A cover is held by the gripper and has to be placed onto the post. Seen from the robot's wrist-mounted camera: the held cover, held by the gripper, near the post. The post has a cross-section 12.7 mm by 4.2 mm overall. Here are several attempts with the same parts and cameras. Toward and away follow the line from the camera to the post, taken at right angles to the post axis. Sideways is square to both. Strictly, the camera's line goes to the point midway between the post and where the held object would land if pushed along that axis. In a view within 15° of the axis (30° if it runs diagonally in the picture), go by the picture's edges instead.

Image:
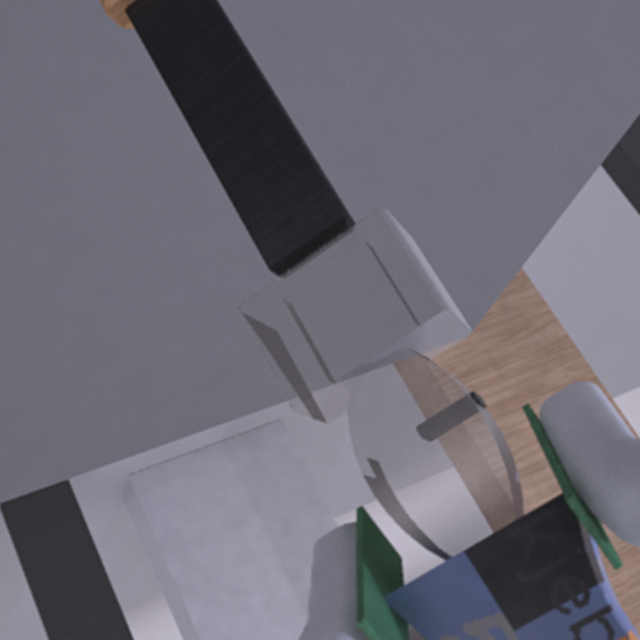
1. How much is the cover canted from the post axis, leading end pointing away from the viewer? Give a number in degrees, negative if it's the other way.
0
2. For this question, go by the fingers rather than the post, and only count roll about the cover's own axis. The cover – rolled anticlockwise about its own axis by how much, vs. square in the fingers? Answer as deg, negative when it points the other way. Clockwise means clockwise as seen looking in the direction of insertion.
0
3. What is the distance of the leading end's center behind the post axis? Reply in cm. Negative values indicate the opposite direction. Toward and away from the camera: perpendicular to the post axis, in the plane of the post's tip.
0.00
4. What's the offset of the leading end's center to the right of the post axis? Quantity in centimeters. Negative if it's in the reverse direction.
0.00
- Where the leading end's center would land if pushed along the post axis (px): (316, 253)
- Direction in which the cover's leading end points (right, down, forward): [-0.45, -0.81, 0.38]

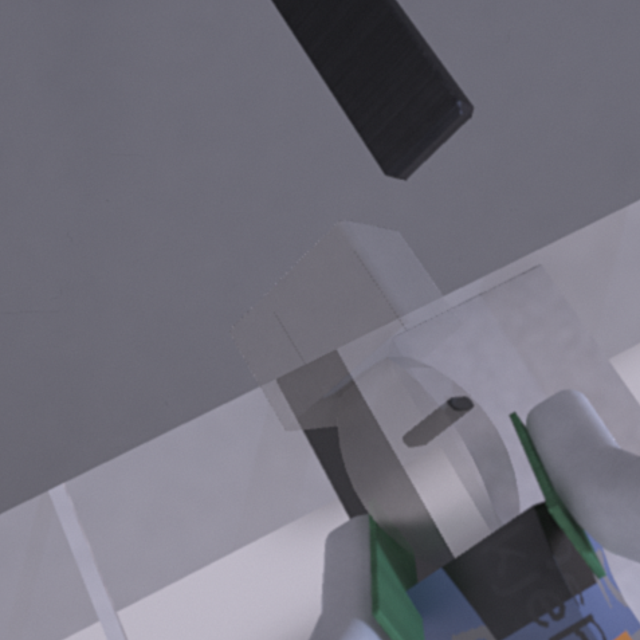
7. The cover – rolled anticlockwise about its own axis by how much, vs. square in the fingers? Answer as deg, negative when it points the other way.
17
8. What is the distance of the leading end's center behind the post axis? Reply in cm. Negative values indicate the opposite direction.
0.97
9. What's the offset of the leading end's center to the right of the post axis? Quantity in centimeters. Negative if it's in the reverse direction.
-2.13
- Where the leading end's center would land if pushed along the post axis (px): (306, 270)
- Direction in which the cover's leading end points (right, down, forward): [-0.48, -0.79, 0.38]

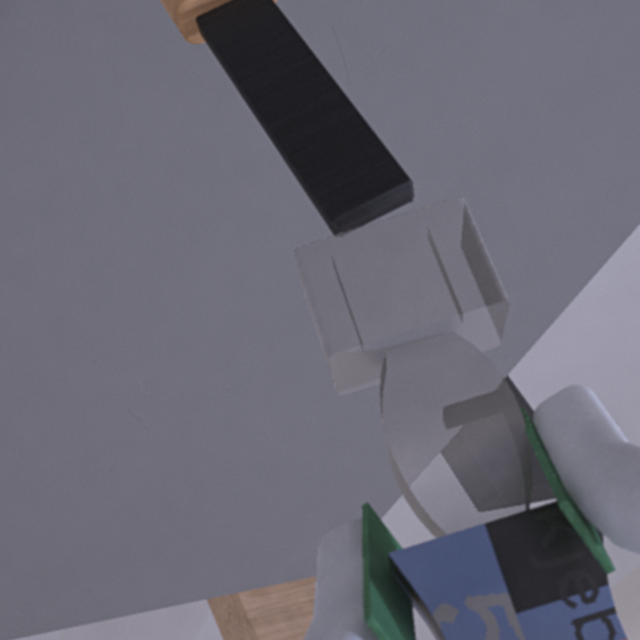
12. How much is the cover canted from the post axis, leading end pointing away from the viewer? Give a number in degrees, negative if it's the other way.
-5
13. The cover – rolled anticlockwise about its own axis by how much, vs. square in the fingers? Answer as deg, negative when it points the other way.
-19
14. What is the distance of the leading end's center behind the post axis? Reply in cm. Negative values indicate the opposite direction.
-0.20
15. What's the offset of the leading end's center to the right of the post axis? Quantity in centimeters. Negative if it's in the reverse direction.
-0.22
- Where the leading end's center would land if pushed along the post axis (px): (358, 216)
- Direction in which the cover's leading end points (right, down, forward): [-0.27, -0.86, 0.43]

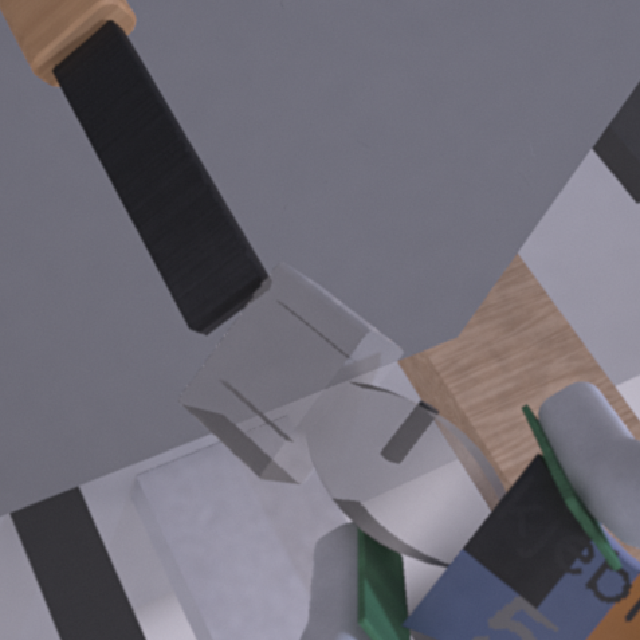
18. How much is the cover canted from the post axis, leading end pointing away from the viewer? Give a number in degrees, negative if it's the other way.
7
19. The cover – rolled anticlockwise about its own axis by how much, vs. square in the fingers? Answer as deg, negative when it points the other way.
2
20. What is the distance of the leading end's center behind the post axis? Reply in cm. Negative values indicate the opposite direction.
0.00
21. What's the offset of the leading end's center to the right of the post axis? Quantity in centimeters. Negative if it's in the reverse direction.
0.00
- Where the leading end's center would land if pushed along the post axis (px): (234, 311)
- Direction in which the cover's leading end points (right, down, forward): [-0.69, -0.57, 0.44]

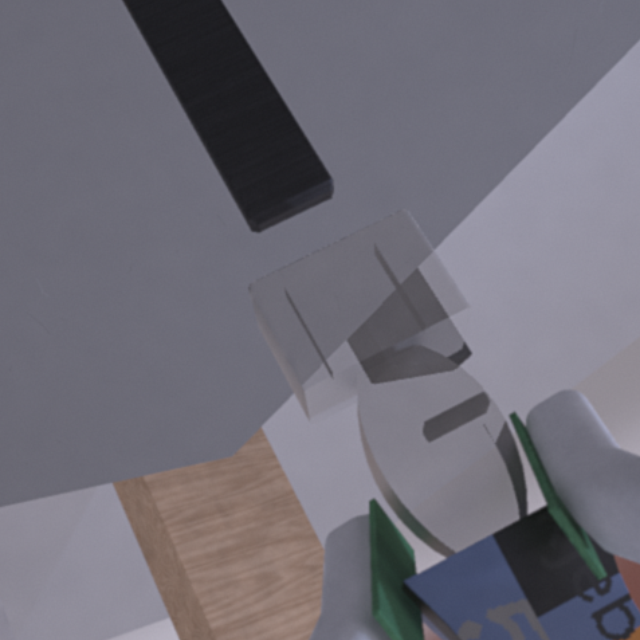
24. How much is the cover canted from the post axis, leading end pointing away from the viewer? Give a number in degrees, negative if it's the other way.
0
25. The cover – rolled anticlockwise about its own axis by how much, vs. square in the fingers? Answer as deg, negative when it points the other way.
-21
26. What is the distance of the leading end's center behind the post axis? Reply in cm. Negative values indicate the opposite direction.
0.01
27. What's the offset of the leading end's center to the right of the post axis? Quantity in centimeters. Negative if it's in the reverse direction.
0.00
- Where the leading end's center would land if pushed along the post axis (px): (295, 211)
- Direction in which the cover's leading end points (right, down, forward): [-0.45, -0.81, 0.38]

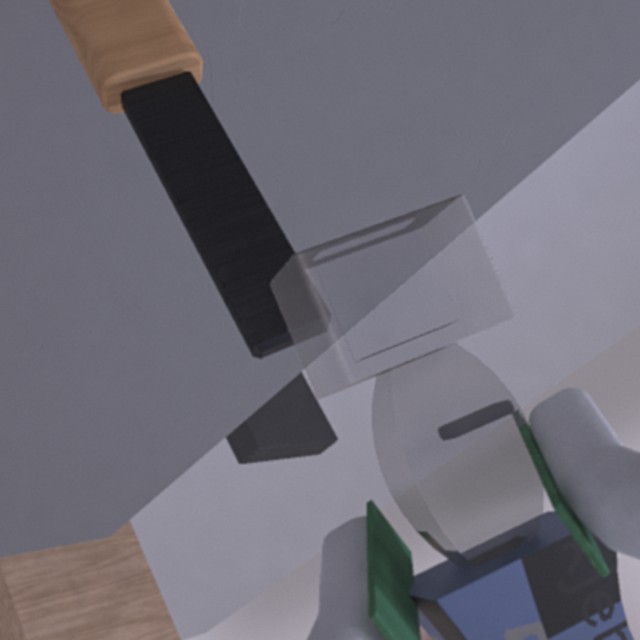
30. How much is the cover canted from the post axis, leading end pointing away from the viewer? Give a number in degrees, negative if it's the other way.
-16
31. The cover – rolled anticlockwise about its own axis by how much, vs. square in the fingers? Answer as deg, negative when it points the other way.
-30
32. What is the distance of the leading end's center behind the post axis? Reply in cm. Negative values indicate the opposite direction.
-2.36
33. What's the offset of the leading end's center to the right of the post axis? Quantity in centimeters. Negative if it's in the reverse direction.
1.46
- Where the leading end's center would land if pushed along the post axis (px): (354, 224)
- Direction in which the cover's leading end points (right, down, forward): [-0.38, -0.92, 0.09]

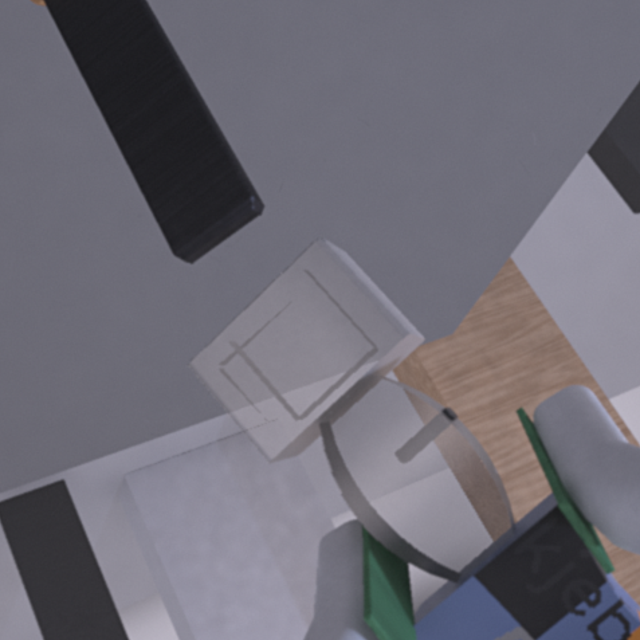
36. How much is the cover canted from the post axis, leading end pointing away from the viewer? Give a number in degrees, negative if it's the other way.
-9
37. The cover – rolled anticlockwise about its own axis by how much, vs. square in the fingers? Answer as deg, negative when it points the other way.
-1
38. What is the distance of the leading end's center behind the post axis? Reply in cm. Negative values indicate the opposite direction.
0.43
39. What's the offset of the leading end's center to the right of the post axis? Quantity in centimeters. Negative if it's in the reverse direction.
0.09
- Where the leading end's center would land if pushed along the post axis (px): (236, 247)
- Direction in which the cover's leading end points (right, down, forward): [-0.64, -0.73, 0.22]

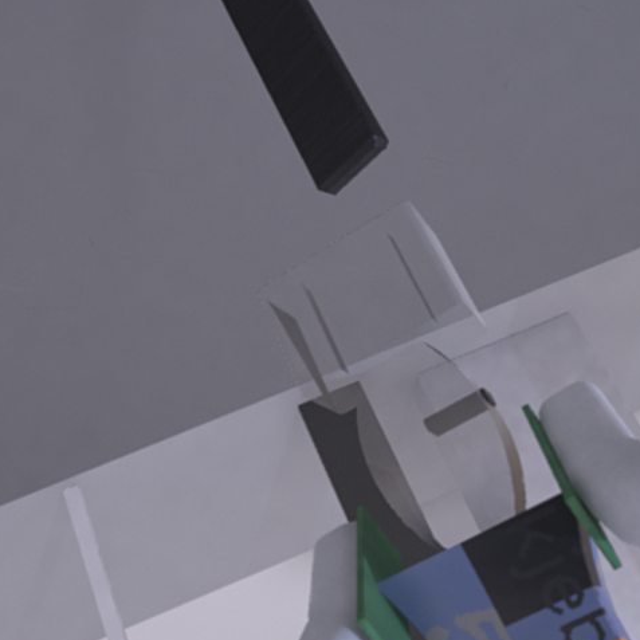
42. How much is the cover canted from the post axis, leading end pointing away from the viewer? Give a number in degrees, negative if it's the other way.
-1
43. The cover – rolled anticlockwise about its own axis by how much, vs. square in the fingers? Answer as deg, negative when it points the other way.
0
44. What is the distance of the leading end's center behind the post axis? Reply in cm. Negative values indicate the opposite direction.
-1.14
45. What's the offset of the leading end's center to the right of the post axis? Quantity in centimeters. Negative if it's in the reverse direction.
-0.69
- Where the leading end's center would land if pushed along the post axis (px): (293, 155)
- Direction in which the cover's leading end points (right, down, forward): [-0.37, -0.83, 0.41]
